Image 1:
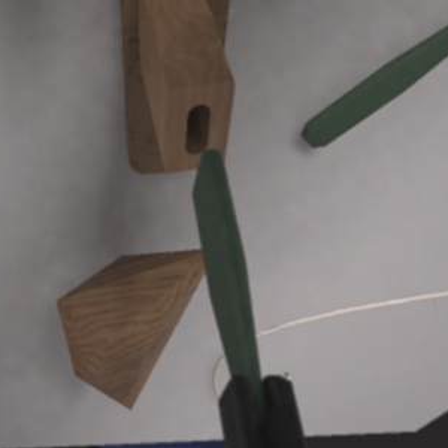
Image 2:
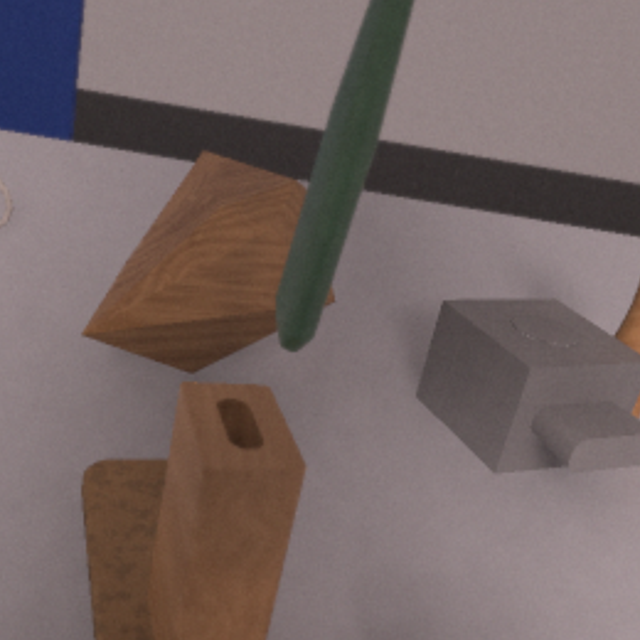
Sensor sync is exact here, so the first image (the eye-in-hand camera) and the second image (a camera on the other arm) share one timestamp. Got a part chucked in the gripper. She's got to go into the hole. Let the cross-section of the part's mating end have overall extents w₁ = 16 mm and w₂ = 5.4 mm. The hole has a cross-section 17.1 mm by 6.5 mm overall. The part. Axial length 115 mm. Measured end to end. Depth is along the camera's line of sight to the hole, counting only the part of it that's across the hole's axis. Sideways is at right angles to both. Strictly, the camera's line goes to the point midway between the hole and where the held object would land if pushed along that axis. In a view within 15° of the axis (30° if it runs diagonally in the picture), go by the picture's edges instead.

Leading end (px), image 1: (204, 165)
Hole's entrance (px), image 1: (197, 130)
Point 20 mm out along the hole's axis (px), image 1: (212, 181)
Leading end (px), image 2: (287, 337)
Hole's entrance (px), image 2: (239, 423)
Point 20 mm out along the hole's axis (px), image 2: (258, 325)
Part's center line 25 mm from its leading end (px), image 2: (330, 198)
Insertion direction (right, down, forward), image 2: [-0.16, 0.90, 0.42]
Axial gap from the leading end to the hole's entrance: 21.8 mm
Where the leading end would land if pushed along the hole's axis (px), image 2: (264, 447)
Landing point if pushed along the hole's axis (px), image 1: (188, 108)

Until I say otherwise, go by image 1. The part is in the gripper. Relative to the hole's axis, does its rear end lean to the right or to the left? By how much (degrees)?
3° left

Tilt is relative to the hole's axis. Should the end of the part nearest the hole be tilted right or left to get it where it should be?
left

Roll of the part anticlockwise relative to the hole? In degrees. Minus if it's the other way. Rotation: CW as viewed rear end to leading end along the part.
-8

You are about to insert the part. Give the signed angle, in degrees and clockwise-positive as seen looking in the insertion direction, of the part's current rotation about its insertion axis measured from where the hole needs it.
+8°

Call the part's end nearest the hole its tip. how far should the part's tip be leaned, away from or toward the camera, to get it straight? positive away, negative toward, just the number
-4°

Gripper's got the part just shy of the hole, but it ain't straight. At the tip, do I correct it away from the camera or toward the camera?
Toward

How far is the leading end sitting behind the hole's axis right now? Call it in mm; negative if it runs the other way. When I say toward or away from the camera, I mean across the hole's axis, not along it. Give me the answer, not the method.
-8.3

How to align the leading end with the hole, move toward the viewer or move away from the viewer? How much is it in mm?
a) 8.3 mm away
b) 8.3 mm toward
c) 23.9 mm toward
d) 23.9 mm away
a

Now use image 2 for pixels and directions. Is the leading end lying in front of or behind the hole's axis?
In front

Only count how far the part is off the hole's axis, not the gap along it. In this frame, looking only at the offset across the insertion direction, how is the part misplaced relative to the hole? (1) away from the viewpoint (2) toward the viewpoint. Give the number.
2
